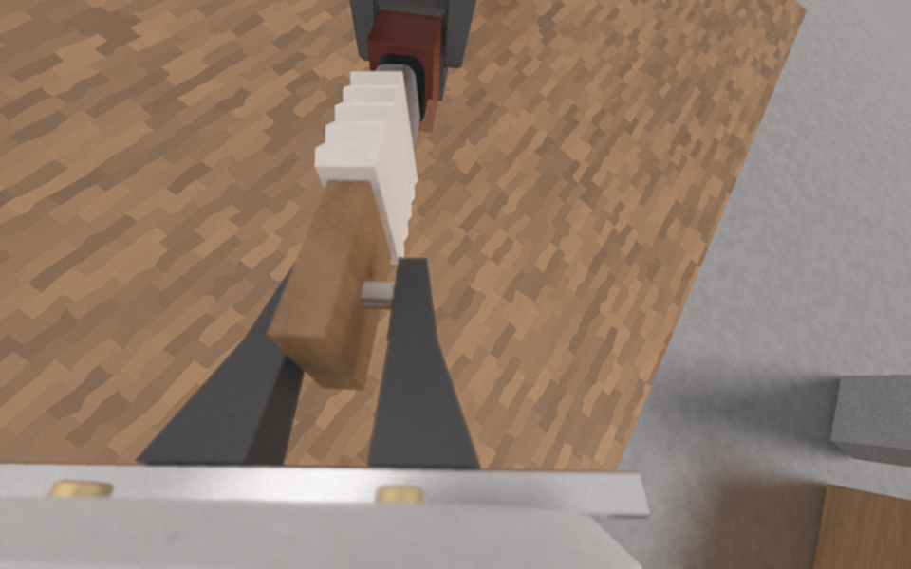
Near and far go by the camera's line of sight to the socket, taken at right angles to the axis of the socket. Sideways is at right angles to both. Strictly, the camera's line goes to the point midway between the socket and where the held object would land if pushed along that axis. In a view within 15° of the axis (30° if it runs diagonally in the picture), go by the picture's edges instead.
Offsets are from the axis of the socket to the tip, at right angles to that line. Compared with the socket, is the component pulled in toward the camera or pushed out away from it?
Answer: Pushed out

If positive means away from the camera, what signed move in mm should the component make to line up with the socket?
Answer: -1 mm

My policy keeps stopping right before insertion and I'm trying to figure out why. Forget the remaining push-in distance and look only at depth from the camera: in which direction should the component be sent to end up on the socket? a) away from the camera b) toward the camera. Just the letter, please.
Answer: b

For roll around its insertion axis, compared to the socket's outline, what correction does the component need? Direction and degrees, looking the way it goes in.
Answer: Clockwise 6°

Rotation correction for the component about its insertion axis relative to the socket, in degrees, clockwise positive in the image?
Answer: +6

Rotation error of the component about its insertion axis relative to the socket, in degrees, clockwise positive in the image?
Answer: -6

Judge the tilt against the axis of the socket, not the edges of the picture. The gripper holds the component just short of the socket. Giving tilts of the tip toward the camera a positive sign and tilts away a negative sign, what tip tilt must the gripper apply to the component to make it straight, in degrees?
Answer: +3°

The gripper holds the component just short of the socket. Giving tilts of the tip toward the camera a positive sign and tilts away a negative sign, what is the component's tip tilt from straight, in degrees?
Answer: -3°
